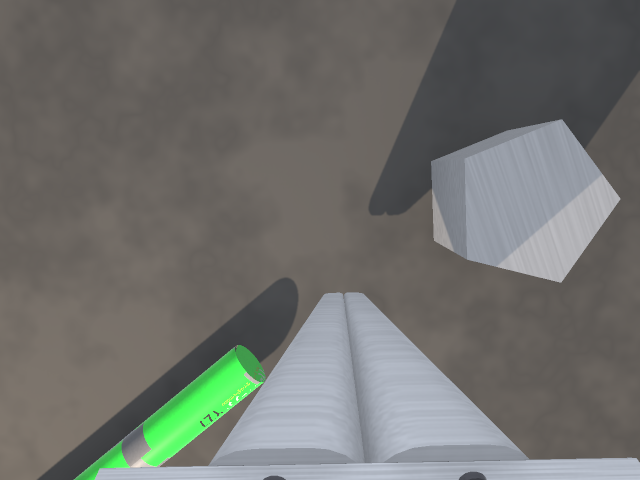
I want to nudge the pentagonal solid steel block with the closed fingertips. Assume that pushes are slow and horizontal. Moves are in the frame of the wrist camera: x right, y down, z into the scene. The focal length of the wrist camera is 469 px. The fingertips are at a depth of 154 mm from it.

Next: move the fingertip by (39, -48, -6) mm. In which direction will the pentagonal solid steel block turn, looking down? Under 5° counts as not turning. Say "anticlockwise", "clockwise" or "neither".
clockwise
